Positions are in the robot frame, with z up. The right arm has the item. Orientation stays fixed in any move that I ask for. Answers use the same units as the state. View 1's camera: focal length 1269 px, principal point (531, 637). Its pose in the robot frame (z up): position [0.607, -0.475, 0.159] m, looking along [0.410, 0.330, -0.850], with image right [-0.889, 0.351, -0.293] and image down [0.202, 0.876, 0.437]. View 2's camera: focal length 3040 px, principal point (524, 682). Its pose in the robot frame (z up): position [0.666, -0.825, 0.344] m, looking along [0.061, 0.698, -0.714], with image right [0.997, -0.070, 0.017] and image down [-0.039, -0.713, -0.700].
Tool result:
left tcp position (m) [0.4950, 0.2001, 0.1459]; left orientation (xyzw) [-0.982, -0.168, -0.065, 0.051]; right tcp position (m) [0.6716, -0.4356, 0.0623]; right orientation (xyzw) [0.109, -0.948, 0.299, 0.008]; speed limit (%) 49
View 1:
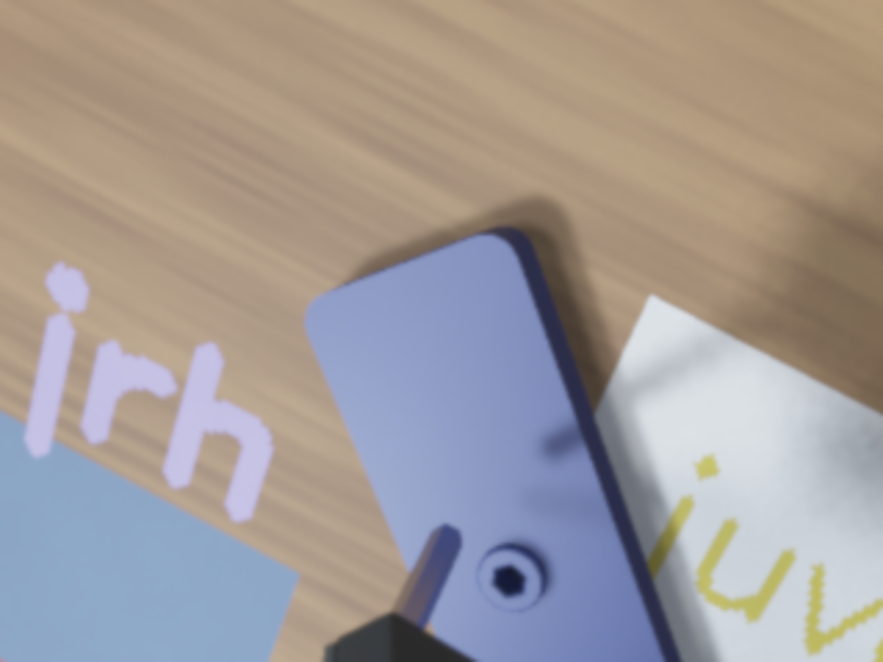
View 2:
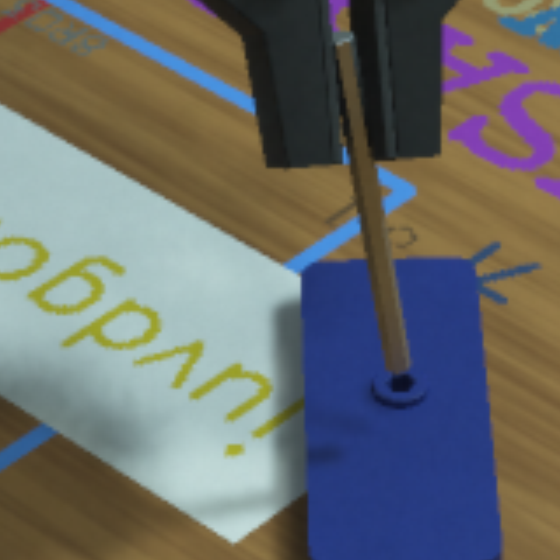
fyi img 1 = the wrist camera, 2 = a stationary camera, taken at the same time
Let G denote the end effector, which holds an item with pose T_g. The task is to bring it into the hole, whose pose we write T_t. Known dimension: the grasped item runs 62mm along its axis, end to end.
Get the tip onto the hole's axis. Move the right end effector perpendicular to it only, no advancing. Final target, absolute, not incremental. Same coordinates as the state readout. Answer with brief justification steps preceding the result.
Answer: Now at [0.6716, -0.4356, 0.0623]
Move by [0.0005, 0.0118, 0.0000]
x: 0.6716 + 0.0005 = 0.6721
y: -0.4356 + 0.0118 = -0.4238
z: 0.0623 + 0.0000 = 0.0623
Final answer: [0.6721, -0.4238, 0.0623]
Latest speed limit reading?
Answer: 49%
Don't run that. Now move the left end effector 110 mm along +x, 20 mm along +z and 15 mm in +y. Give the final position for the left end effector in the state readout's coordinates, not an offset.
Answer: [0.6050, 0.2151, 0.1659]
